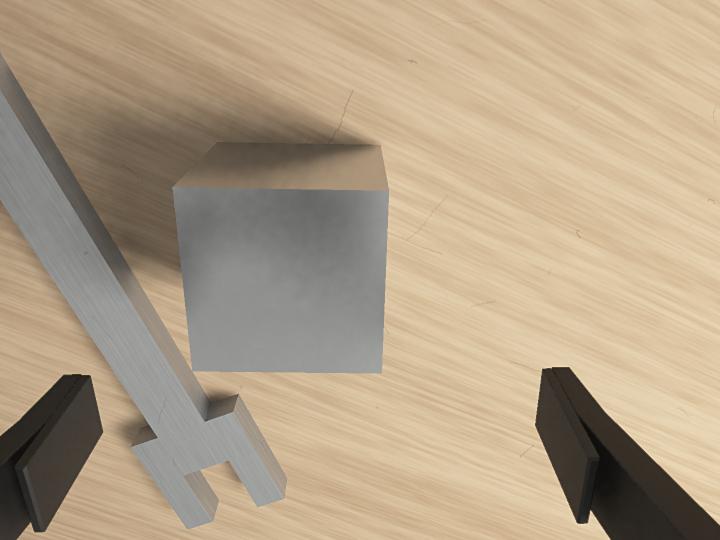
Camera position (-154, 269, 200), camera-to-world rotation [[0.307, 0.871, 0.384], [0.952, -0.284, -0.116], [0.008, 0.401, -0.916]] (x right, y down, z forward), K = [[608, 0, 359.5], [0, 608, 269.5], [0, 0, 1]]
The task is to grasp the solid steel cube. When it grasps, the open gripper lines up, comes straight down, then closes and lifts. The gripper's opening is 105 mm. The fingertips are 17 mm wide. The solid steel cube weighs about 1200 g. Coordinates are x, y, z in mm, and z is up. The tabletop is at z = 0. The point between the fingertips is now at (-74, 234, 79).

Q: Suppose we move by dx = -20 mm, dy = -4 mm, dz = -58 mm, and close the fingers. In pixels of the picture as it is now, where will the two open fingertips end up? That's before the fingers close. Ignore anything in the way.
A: (127, 245) and (462, 240)

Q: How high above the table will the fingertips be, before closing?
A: 22 mm

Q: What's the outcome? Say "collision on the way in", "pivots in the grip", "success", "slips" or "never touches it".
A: success
